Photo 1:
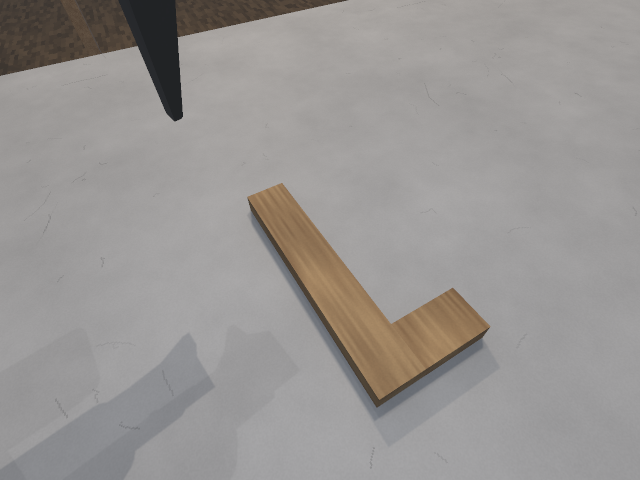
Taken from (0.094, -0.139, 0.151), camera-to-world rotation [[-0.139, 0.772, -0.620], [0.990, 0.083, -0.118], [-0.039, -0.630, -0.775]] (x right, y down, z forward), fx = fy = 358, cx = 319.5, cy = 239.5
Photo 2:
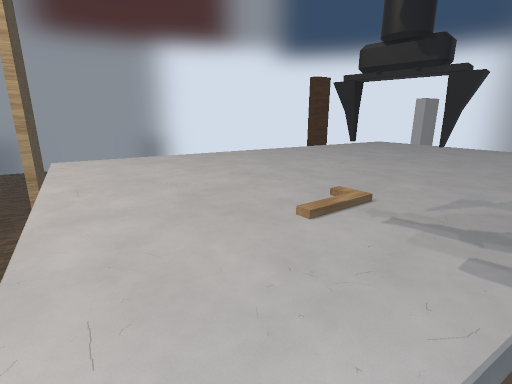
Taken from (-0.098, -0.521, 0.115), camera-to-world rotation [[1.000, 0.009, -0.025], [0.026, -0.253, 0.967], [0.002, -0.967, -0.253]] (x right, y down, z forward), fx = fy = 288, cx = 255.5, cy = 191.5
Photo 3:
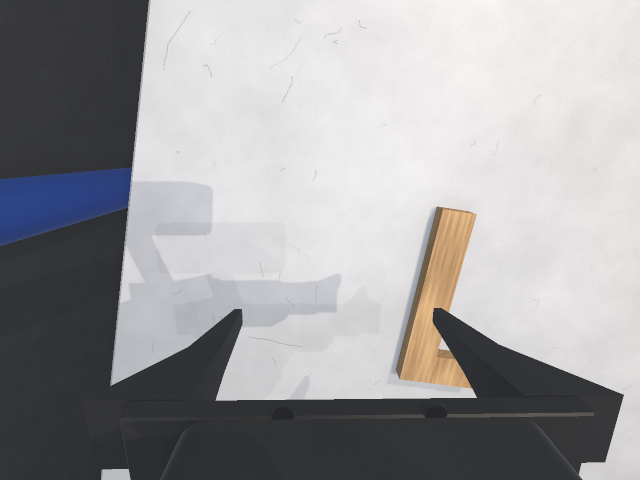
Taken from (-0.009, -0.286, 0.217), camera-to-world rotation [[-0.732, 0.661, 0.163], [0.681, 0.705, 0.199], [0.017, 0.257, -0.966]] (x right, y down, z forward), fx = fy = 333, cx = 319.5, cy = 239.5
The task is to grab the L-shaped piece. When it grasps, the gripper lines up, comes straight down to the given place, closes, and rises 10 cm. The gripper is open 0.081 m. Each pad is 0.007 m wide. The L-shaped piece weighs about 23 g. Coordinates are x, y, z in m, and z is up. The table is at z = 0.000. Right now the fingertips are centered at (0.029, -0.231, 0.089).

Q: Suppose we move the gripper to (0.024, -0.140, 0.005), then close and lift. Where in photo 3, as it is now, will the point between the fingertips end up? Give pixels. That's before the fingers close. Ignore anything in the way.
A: (420, 337)

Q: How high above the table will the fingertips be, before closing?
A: 0.005 m

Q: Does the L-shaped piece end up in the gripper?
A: Yes.
